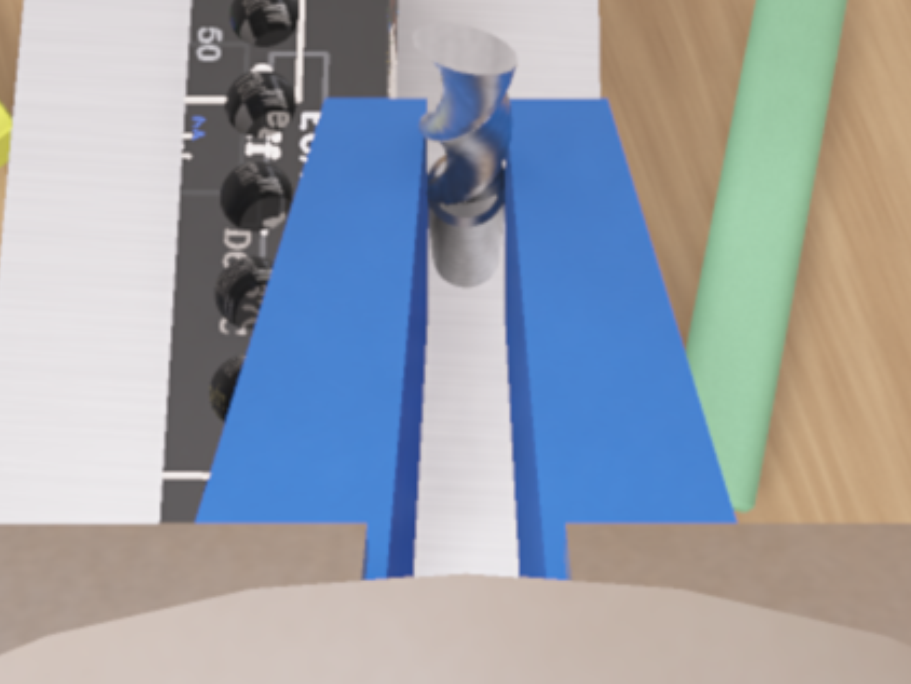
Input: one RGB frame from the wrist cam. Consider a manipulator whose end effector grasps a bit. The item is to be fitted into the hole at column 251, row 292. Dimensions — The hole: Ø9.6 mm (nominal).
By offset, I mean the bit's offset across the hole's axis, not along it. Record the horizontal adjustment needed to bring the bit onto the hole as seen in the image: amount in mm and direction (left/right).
27 mm left
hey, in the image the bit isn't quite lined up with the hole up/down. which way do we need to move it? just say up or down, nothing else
down
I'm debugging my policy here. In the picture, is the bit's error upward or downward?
Upward
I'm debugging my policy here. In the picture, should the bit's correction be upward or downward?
Downward
